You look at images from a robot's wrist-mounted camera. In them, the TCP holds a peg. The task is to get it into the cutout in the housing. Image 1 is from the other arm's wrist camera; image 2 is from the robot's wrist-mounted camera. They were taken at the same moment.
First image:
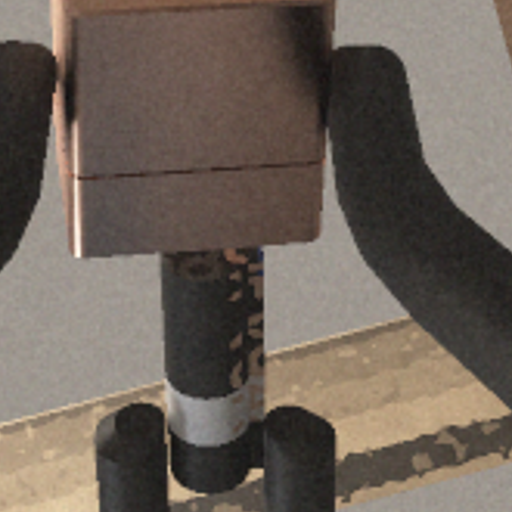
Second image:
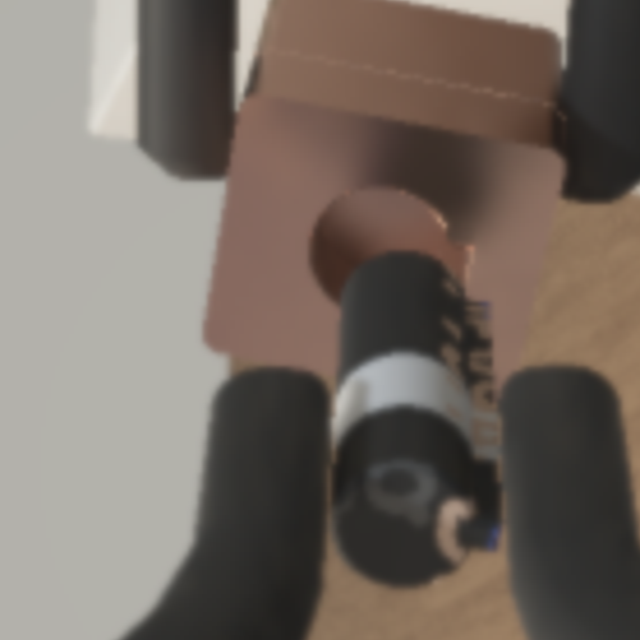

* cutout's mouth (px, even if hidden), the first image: (183, 186)
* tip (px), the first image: (203, 249)
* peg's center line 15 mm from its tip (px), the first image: (207, 370)
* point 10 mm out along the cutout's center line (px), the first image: (182, 273)
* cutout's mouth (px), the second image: (379, 254)
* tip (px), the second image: (403, 305)
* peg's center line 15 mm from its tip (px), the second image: (403, 416)
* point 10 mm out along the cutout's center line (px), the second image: (371, 318)
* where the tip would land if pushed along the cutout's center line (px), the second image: (408, 258)
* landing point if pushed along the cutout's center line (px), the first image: (205, 185)
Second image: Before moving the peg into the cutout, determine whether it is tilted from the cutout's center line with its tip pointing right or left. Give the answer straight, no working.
left
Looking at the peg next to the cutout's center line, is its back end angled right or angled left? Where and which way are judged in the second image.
right
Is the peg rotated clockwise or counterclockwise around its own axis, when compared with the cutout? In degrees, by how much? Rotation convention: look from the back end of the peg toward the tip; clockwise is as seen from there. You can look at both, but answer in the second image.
4 deg counterclockwise
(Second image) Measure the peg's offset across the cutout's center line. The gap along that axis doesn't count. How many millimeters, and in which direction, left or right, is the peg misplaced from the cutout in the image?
2.0 mm, right
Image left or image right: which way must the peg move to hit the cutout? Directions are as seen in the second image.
Image left
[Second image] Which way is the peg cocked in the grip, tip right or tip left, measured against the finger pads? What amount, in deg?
0 deg
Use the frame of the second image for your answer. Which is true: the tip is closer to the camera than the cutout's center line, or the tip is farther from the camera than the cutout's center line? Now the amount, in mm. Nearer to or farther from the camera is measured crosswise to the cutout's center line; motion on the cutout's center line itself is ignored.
0.1 mm farther
